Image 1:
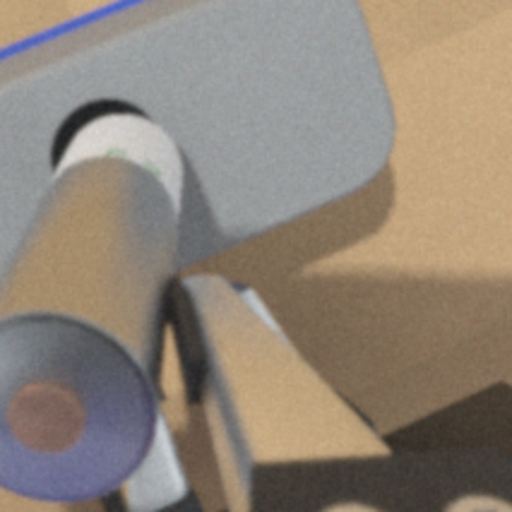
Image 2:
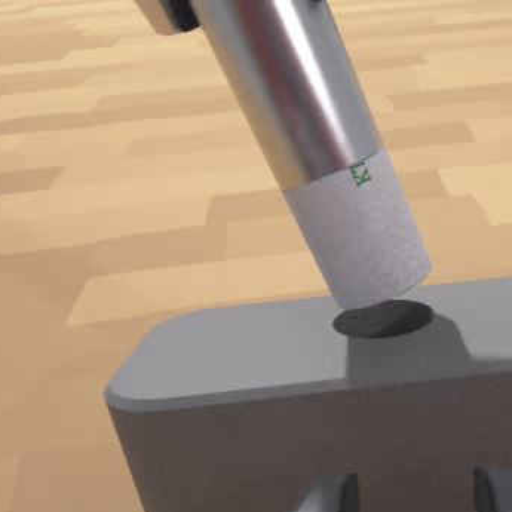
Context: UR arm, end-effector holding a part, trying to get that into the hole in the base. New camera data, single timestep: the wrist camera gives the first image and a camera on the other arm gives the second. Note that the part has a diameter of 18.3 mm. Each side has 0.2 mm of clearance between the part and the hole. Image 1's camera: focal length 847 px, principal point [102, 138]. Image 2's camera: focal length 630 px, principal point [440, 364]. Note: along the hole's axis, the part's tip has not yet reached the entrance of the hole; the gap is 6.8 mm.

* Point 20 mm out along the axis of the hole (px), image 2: [370, 208]
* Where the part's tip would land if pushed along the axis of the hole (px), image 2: [389, 320]
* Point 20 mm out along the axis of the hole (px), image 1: [129, 183]
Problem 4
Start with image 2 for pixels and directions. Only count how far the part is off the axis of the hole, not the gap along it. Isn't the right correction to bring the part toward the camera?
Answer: No
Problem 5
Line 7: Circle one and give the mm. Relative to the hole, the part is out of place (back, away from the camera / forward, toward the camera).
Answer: Forward, toward the camera, 2 mm
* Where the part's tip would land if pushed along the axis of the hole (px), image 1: [116, 162]
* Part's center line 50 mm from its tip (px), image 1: [75, 325]
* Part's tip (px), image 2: [384, 285]
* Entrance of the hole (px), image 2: [383, 317]
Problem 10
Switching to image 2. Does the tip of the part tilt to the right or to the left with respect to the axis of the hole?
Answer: Right
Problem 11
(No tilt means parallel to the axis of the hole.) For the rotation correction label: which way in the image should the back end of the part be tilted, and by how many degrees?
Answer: Right, 16.6°
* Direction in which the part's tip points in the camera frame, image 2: [0.35, 0.83, 0.43]
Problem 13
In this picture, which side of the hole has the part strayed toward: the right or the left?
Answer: It has strayed toward the right.
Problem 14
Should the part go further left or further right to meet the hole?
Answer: left
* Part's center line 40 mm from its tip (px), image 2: [279, 48]
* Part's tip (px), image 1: [123, 171]
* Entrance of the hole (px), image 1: [107, 155]
